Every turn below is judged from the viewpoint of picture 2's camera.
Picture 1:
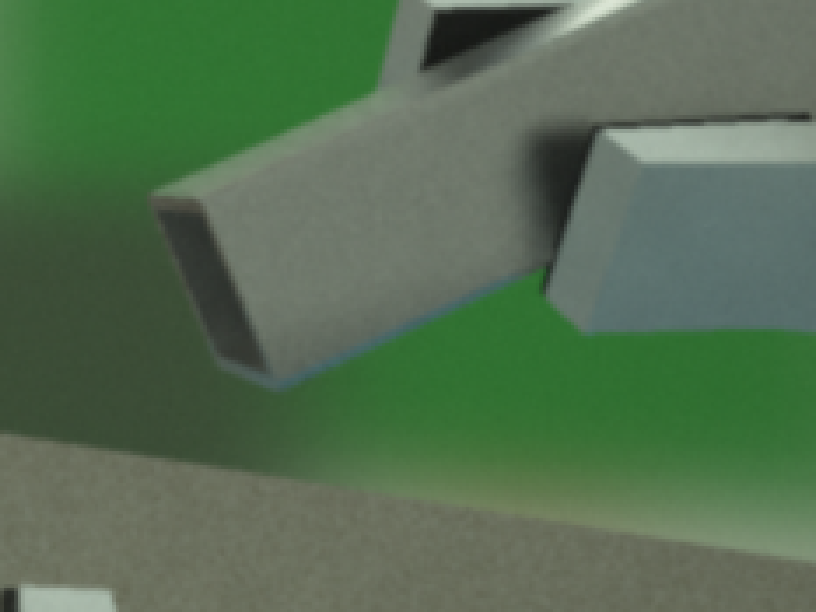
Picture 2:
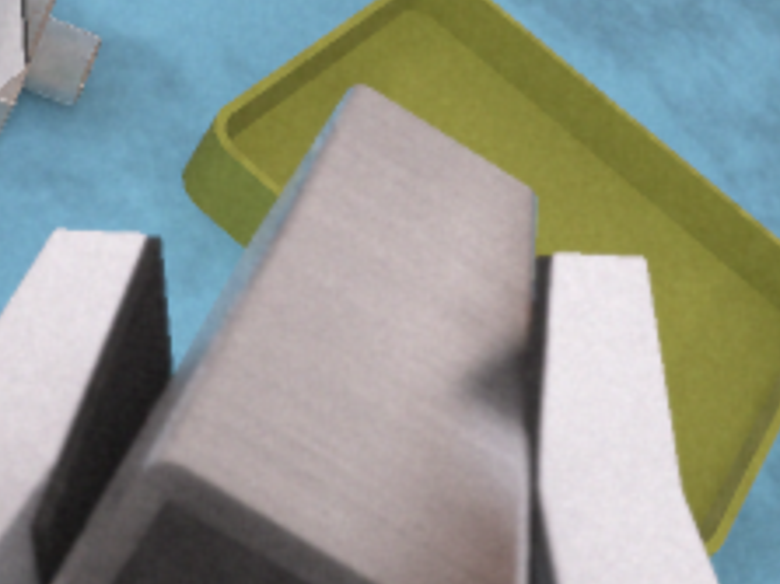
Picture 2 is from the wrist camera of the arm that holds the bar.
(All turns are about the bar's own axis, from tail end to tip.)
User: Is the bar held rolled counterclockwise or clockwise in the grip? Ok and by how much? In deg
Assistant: clockwise, 30 degrees
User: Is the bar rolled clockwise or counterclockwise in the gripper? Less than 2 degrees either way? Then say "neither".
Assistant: clockwise
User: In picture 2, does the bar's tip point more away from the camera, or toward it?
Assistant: away
